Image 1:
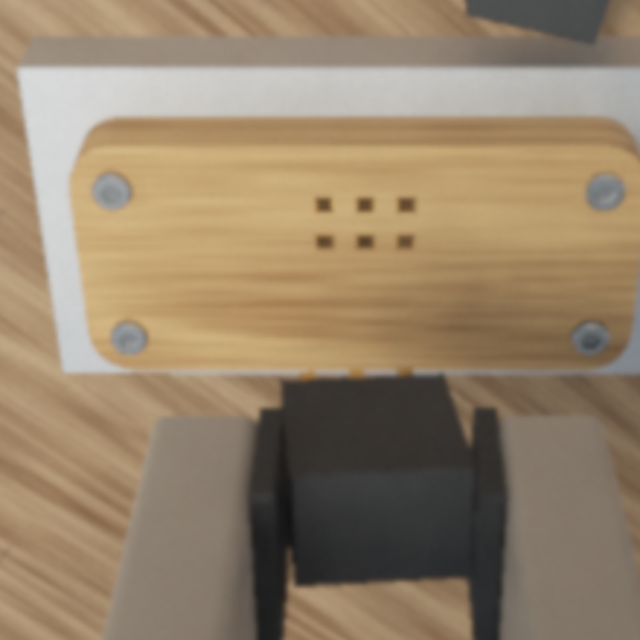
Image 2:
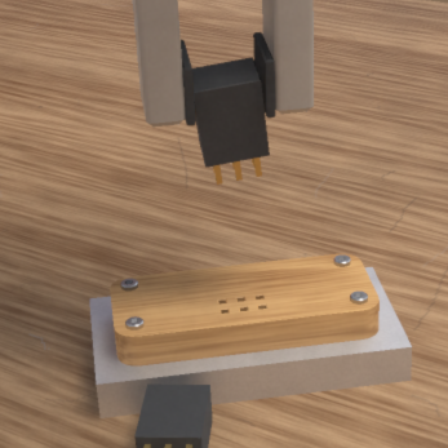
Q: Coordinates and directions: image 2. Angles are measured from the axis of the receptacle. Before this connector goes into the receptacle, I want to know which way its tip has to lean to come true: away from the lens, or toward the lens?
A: Toward the lens

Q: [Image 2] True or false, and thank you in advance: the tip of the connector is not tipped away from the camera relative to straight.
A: False

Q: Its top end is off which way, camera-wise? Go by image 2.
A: Toward the camera.

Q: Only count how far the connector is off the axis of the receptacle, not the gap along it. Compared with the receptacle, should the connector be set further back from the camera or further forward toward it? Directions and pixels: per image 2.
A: Further forward

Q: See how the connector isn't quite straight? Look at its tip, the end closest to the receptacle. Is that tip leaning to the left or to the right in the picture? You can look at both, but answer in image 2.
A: Right

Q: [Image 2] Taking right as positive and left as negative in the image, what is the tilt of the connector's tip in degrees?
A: 4°

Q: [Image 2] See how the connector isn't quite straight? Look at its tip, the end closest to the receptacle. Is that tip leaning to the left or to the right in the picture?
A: Right
